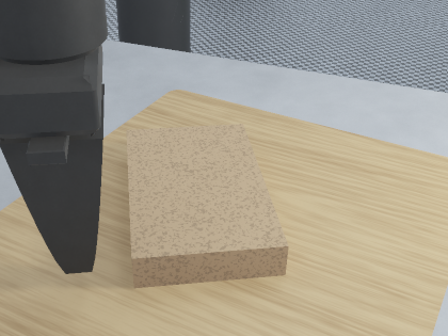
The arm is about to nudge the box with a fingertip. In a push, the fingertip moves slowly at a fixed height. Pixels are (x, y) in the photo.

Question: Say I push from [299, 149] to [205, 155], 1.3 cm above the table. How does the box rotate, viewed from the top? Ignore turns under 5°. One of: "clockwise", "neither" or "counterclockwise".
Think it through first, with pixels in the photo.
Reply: In the photo, it goes mostly left.
The center of mass is at [196, 194].
The push's line passes above the center of mass.
Pushing left, above the center of mass, turns it counterclockwise.
Answer: counterclockwise
